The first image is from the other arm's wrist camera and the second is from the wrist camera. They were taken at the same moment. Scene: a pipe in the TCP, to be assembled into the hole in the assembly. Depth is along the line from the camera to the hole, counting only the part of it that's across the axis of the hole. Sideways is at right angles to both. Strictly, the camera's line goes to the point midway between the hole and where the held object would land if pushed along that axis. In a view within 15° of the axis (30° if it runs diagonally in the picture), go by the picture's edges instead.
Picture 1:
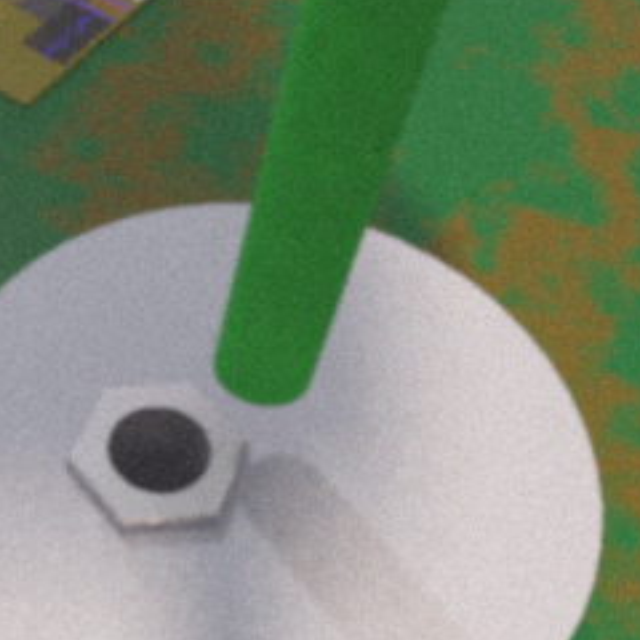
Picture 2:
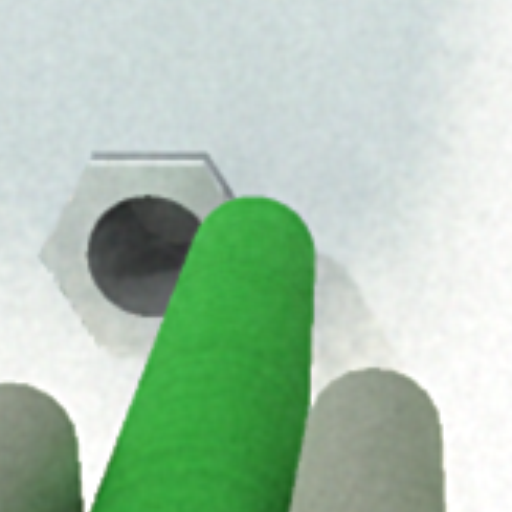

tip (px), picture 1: (262, 369)
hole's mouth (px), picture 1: (159, 449)
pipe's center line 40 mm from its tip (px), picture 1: (352, 70)
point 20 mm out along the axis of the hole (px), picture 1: (176, 351)
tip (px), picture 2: (253, 257)
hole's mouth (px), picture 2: (150, 257)
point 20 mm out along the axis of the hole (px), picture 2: (119, 320)
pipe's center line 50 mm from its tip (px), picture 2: (224, 396)
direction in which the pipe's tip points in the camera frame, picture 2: [0.02, -0.17, 0.98]
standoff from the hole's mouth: 11.0 mm
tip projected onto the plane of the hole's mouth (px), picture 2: (263, 225)
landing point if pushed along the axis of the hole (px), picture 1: (247, 420)
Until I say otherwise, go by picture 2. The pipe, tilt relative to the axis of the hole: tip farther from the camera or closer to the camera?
farther
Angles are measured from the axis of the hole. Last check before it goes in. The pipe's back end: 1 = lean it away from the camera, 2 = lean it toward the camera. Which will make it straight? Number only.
1
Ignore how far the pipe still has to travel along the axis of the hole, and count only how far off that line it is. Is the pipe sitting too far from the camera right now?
No
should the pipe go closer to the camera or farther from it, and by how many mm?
farther from the camera, 8.0 mm
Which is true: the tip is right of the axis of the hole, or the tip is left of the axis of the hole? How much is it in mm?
right, 9.8 mm
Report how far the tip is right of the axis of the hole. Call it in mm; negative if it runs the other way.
+9.8
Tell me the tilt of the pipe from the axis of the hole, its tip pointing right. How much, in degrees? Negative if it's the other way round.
-1
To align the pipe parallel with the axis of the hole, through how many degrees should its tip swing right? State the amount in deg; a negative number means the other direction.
+1
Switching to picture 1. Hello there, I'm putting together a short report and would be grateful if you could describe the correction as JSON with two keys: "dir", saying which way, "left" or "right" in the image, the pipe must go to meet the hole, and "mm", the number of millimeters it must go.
{"dir": "left", "mm": 10.3}
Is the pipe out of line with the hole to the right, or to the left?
right
